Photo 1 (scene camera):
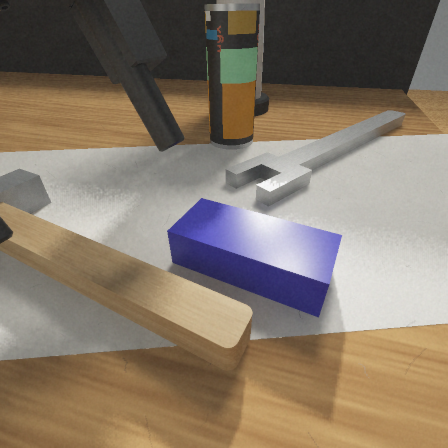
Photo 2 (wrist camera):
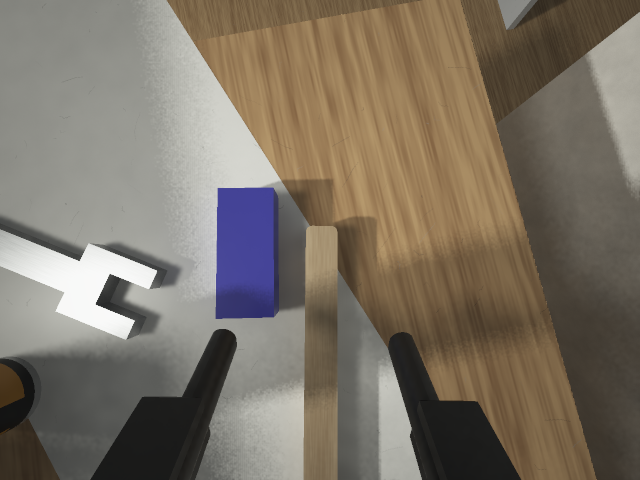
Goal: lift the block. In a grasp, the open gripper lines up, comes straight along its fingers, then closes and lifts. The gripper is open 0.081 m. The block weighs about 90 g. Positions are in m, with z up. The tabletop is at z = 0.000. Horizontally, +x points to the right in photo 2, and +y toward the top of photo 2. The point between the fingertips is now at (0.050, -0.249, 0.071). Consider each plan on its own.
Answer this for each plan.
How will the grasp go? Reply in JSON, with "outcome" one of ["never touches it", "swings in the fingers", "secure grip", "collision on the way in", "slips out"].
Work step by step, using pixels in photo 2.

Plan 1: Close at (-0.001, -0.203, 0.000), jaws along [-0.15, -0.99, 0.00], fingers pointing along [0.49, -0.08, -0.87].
Open fingertips: (242, 309) and (260, 209)
Their height above the table: 0.000 m
Way in: a finger hits the block at (222, 189).
Answer: {"outcome": "collision on the way in"}

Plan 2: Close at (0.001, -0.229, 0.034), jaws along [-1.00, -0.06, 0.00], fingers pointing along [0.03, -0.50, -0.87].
Open fingertips: (180, 298) and (300, 291)
Their height above the table: 0.034 m
Way in: clear.
Between the pads: nothing. They close 0.004 m short of it.
Answer: {"outcome": "never touches it"}
